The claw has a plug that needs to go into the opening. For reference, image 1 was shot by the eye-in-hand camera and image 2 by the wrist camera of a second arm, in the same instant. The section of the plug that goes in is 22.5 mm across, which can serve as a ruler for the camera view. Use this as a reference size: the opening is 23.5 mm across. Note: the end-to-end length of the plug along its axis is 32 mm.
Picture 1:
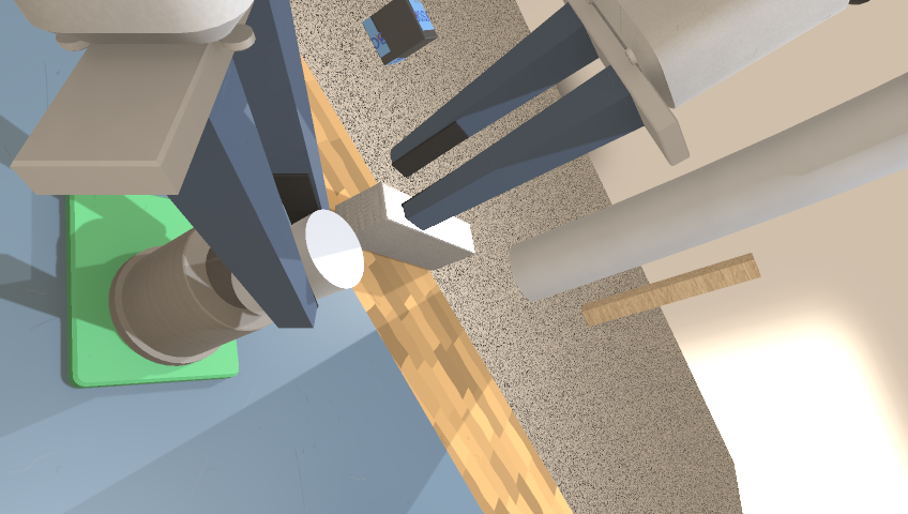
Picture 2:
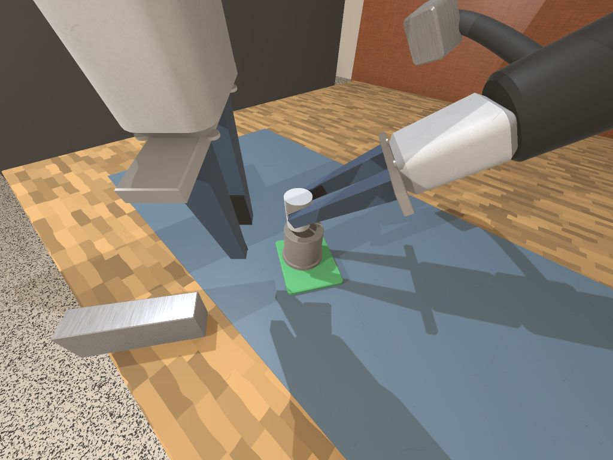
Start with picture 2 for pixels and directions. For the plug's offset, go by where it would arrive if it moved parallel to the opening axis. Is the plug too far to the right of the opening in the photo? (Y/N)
N
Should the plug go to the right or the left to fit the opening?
It should go to the right.
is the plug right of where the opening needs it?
no
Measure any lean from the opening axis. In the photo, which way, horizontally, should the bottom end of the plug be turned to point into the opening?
Left
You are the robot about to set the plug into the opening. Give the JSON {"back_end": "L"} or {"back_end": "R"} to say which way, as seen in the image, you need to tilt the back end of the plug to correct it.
{"back_end": "R"}
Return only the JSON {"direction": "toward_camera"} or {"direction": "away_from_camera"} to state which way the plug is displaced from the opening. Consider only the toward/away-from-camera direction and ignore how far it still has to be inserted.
{"direction": "away_from_camera"}
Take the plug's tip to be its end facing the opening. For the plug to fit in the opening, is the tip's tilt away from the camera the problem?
Yes
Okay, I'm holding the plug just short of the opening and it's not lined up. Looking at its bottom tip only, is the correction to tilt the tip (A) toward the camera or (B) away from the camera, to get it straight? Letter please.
A
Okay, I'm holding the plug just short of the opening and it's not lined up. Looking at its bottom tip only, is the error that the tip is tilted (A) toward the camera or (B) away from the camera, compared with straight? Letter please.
B
